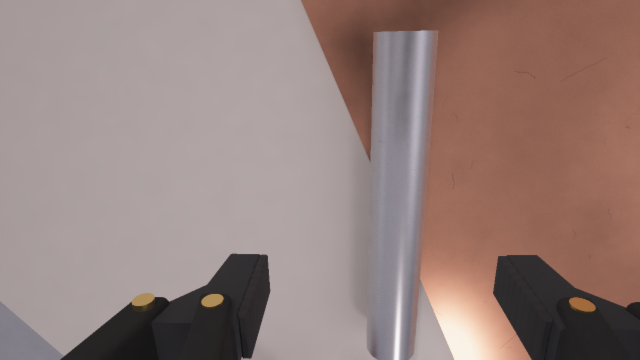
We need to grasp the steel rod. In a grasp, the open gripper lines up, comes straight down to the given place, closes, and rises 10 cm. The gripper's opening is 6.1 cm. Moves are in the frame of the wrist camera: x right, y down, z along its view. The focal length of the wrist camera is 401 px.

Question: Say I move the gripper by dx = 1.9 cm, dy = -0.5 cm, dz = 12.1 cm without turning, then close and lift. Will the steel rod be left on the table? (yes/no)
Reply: no

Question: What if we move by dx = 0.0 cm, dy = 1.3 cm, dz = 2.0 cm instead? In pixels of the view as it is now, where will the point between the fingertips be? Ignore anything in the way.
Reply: (371, 298)

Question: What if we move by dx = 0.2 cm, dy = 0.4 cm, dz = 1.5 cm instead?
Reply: (380, 274)

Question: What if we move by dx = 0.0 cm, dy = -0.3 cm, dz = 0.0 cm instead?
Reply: (380, 264)

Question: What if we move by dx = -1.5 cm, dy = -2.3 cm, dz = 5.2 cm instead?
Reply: (323, 186)

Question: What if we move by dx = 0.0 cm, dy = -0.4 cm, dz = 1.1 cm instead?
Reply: (374, 250)

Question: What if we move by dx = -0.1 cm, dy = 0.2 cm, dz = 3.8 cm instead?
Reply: (361, 253)
